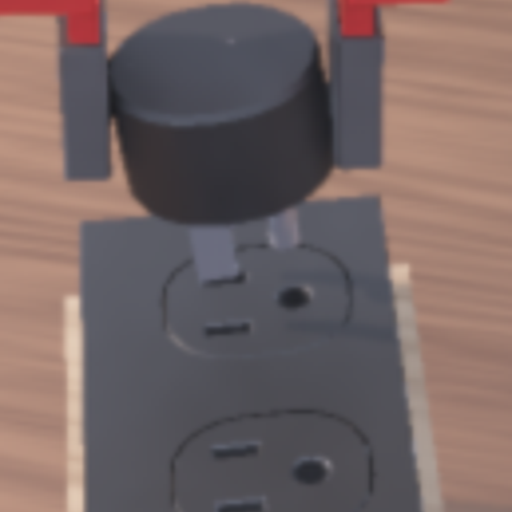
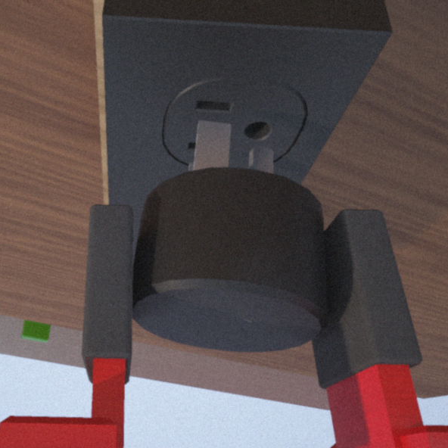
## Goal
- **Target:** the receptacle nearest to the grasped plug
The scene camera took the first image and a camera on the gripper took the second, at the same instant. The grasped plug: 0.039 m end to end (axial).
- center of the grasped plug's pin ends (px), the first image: (249, 248)
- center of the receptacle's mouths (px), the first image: (257, 299)
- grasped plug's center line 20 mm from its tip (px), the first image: (230, 154)
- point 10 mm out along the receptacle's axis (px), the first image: (253, 253)
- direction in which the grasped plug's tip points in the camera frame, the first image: [0.02, 0.79, 0.62]
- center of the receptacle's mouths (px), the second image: (231, 130)
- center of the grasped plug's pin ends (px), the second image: (233, 148)
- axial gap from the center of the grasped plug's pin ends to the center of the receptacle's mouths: 8.3 mm
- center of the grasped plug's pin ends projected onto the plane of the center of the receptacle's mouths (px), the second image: (232, 118)
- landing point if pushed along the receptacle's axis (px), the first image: (252, 286)
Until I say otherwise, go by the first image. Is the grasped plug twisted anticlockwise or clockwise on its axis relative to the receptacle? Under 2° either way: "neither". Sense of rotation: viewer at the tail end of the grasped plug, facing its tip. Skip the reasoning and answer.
neither
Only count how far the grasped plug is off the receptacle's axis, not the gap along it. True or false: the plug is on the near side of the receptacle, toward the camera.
False
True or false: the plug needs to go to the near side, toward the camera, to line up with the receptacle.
True
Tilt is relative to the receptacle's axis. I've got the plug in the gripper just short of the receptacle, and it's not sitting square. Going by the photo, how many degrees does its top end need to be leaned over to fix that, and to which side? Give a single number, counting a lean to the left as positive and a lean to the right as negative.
-4°
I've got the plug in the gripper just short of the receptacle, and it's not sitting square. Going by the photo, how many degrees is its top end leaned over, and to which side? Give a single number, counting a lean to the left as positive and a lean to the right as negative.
4°
